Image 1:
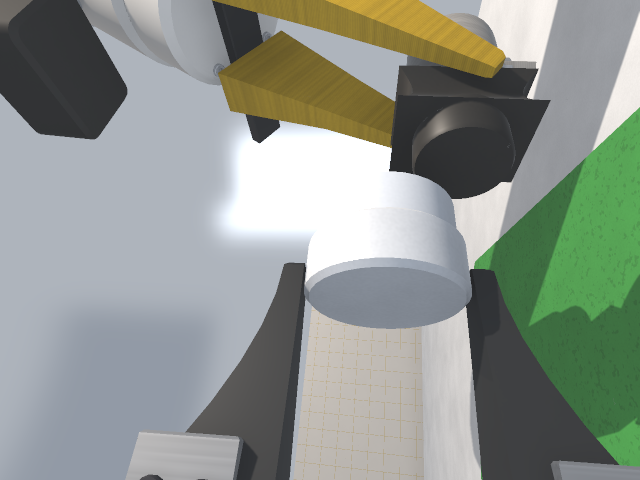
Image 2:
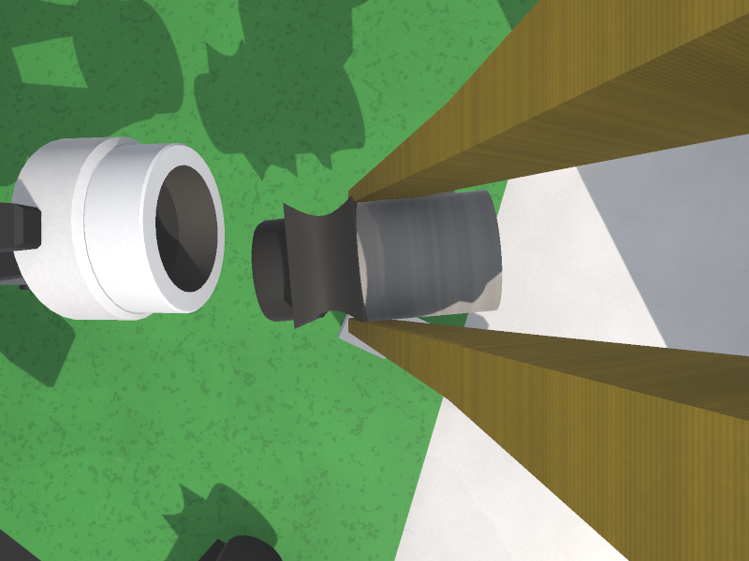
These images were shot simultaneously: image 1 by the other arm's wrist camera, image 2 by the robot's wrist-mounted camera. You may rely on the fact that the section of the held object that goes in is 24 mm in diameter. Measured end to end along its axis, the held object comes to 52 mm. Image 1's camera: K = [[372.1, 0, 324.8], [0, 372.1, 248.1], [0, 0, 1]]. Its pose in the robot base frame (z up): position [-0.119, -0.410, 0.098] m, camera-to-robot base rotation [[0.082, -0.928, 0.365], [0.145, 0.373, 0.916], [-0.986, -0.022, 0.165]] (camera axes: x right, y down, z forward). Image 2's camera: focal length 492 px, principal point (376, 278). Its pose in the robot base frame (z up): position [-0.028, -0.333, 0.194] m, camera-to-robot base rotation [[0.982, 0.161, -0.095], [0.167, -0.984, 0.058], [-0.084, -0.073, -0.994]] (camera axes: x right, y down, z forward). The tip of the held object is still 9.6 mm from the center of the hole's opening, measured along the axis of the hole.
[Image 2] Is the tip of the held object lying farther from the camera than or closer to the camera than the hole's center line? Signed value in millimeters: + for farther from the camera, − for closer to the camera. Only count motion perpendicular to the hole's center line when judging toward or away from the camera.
18
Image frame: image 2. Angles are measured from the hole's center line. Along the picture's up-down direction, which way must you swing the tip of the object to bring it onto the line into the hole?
Upward
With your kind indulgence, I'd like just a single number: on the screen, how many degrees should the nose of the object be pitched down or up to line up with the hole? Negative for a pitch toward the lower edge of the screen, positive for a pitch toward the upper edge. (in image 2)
+5°
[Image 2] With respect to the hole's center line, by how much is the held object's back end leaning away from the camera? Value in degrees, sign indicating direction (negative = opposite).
3
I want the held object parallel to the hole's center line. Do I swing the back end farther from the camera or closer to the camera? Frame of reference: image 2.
Closer
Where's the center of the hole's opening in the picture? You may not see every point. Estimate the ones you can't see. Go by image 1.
(384, 215)
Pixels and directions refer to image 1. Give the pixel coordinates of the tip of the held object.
(462, 166)
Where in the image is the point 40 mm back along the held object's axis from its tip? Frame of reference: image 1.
(452, 79)
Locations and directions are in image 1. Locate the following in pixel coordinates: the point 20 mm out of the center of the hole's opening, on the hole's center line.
(384, 158)
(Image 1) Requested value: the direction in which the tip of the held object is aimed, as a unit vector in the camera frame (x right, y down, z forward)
[-0.14, 0.80, -0.58]
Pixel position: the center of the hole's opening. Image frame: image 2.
(190, 229)
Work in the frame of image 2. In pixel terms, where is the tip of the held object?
(267, 271)
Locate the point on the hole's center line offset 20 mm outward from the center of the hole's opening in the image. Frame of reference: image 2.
(287, 228)
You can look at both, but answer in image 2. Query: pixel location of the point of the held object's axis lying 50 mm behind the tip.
(480, 251)
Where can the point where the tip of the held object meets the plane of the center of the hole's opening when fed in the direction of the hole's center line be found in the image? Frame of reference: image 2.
(228, 271)
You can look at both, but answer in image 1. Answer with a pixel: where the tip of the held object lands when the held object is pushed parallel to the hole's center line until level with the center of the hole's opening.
(466, 197)
